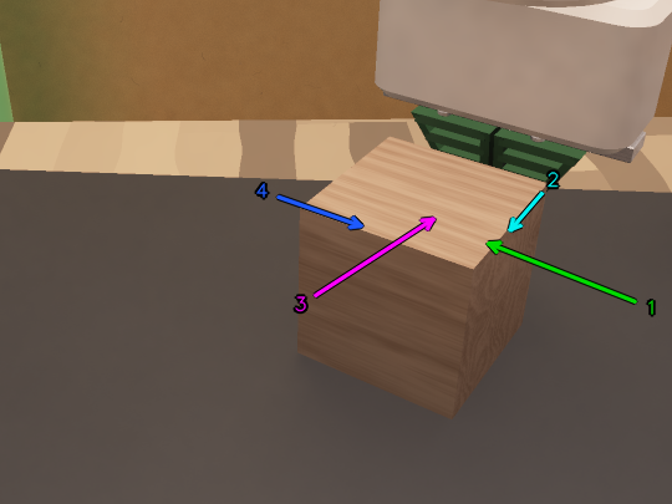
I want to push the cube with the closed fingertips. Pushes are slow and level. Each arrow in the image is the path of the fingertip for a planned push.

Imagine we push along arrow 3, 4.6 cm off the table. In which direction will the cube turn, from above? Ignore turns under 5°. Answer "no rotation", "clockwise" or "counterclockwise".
no rotation

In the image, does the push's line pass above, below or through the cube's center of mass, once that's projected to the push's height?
Through it

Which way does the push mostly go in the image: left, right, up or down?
right

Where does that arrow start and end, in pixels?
From [315, 295] to [433, 219]
